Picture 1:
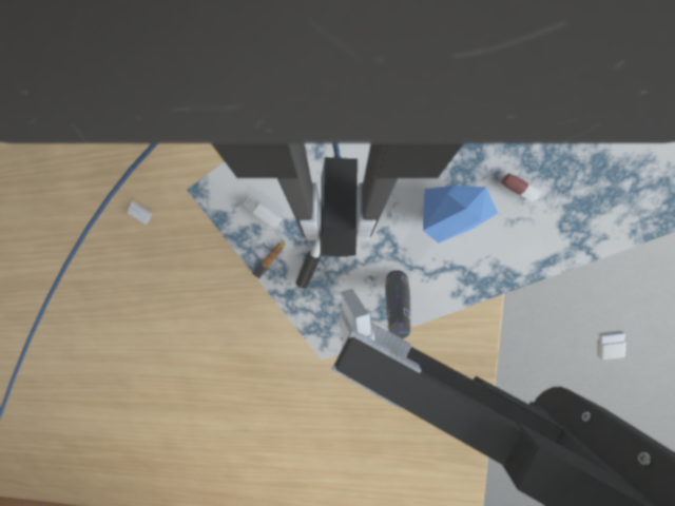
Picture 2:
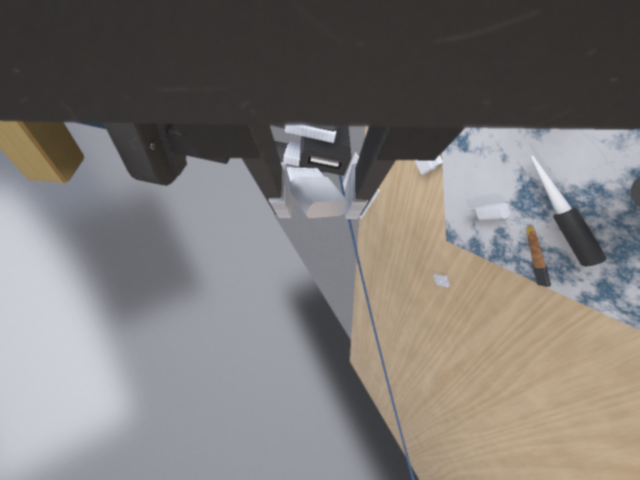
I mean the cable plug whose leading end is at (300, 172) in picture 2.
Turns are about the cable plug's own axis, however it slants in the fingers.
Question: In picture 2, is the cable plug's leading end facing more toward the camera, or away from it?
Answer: away
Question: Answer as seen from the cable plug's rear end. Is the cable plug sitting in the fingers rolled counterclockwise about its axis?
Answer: no
